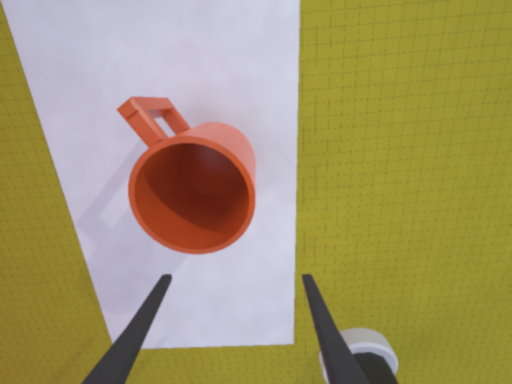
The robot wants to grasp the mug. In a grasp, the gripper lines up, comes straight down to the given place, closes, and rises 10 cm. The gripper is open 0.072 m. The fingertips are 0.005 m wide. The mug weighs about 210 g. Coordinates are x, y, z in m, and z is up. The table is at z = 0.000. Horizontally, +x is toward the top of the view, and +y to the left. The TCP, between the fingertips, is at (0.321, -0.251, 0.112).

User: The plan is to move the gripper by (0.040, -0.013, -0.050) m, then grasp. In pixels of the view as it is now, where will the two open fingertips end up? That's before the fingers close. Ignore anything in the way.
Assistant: (207, 180) and (311, 180)

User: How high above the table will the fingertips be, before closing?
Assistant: 0.062 m

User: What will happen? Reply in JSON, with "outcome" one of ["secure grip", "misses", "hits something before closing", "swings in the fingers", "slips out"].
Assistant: {"outcome": "secure grip"}
